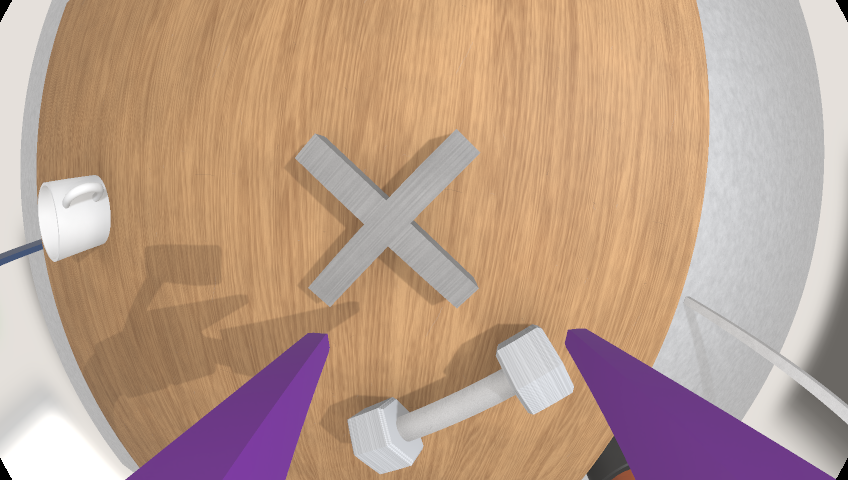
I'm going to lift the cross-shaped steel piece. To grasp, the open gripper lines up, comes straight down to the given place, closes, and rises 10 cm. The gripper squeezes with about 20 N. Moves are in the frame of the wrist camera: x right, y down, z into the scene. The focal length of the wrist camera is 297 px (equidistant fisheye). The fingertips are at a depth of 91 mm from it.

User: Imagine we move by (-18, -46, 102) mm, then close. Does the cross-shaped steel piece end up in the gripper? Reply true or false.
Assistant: true

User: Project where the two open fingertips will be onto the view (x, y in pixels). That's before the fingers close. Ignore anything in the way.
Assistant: (349, 221) and (471, 221)
